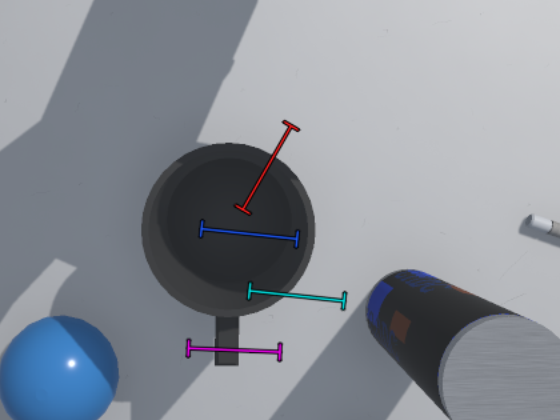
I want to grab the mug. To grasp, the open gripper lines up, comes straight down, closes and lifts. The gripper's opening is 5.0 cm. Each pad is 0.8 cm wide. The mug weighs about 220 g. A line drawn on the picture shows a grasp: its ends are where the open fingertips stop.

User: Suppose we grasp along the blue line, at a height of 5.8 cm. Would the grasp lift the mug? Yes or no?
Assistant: No
